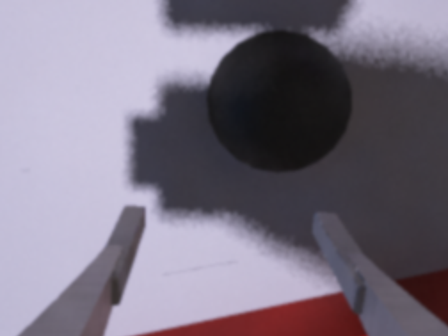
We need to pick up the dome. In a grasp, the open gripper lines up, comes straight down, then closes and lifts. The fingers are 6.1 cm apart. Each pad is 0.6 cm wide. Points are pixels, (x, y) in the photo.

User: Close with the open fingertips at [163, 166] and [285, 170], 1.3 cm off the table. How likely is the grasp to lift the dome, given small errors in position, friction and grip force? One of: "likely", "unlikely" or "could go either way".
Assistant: unlikely
